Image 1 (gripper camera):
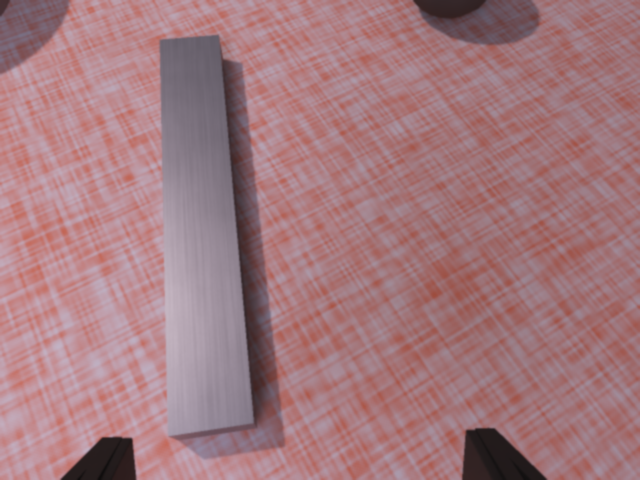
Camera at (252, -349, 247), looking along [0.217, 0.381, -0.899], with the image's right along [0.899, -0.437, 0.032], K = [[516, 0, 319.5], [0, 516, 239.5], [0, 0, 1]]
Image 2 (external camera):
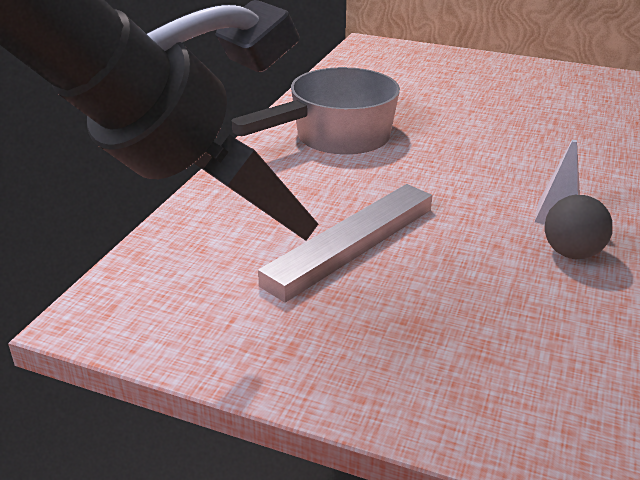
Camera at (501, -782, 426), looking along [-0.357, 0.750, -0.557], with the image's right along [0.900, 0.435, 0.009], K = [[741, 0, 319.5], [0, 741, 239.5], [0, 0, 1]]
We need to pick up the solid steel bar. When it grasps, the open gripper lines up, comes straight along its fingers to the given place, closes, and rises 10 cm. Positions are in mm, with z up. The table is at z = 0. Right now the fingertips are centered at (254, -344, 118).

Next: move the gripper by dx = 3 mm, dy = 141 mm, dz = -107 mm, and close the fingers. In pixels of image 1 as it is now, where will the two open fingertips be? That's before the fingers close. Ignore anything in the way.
(119, 206) and (264, 205)

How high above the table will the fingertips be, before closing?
11 mm

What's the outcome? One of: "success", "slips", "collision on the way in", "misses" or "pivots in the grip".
success
